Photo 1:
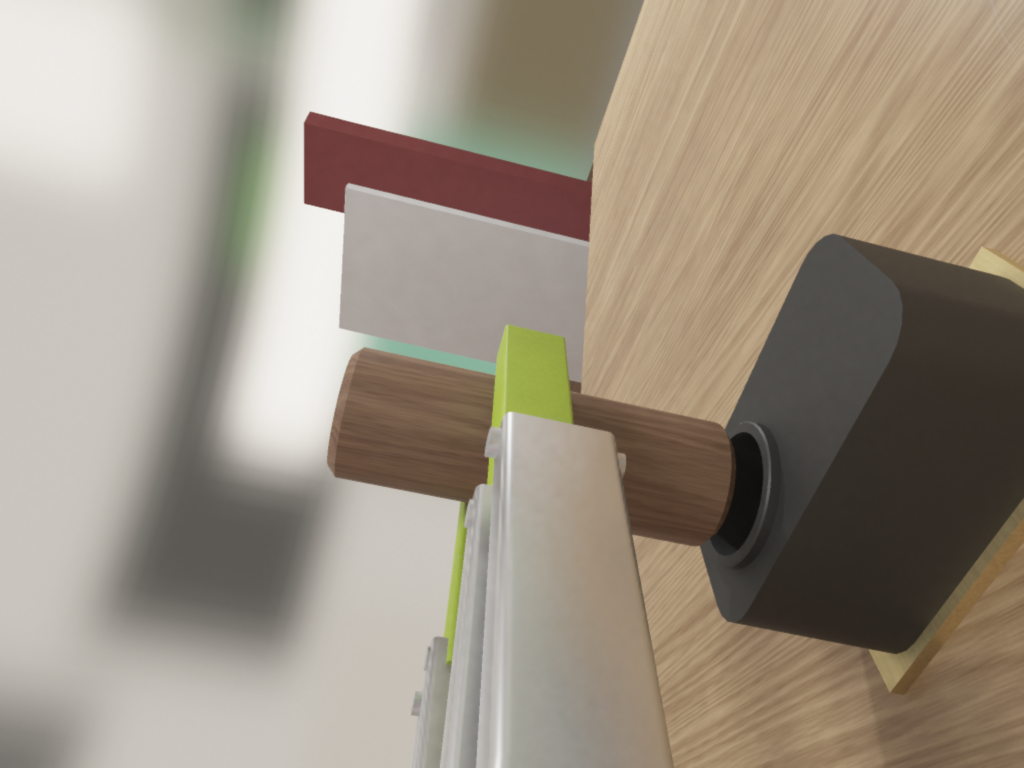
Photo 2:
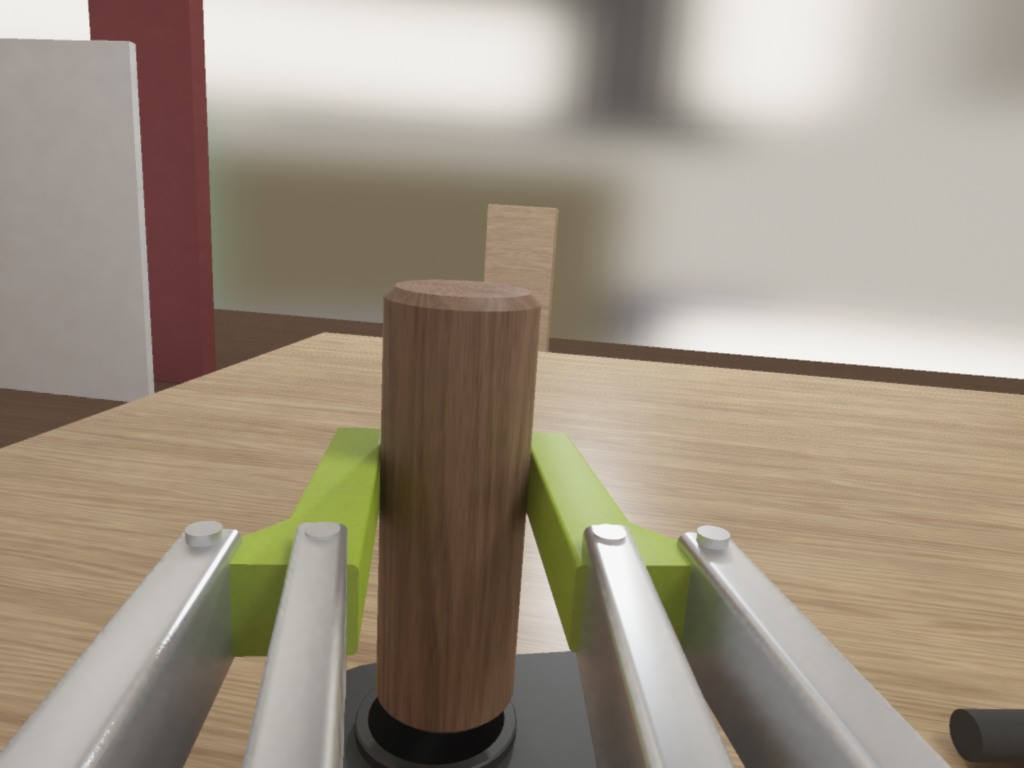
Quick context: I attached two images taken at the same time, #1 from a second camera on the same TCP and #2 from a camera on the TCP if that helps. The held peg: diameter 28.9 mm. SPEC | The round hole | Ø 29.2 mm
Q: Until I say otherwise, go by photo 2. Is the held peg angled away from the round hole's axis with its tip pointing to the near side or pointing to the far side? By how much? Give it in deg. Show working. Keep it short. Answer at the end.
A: Tip at (445, 691)
50 mm back along its center line: (455, 469)
If it were straight, that would be at (454, 468)
The difference has a component of 1.4 px to the near side
At about 1.77 px/mm, that's 1.4 / 1.77 = 0.8 mm
Its tail end leans asin(0.8 / 50) = 1° that way, so its tip points to the far side
Answer: 1° to the far side
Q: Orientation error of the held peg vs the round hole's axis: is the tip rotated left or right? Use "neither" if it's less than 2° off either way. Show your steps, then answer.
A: Tip at (445, 691)
50 mm back along its center line: (455, 469)
If it were straight, that would be at (454, 468)
The difference has a component of 0.5 px right
At about 5.13 px/mm, that's 0.5 / 5.13 = 0.1 mm
Its tail end leans asin(0.1 / 50) = 0° that way
Answer: neither
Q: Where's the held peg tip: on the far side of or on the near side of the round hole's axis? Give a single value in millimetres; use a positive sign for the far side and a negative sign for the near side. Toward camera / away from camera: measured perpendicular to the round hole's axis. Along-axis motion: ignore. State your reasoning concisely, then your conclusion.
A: Photo 2: tip at (445, 691), round hole at (436, 714)
Photo 1: tip at (710, 485), round hole at (732, 492)
Let g be the gap along the axis, d the offset away from photo 2's camera, and s the offset to the right in photo 2
s ≈ 1.5 mm
In photo 2 it looks 4.5 mm out along the axis: 0.79 g + 0.61 d = 4.5
In photo 1 it looks -0.7 mm across the axis (down is positive): -0.66 d - 0.75 s = -0.7
Solving: g = 6.2 mm, d = -0.6 mm
Answer: -0.6
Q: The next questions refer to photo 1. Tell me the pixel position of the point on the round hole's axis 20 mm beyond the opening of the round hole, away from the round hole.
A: (651, 475)
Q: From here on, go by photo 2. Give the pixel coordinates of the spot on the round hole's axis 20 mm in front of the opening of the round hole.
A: (440, 631)
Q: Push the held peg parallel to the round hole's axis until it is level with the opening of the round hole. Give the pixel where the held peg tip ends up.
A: (444, 717)
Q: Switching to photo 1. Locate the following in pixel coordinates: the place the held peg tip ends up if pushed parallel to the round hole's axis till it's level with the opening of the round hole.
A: (736, 490)
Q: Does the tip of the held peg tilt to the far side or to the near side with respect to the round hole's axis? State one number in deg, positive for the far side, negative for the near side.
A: +1
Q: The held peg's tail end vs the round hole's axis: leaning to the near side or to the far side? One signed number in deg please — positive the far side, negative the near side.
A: -1
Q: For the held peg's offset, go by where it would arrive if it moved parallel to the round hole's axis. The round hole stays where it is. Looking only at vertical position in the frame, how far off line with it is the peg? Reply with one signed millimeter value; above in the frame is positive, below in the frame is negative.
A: +0.7 mm
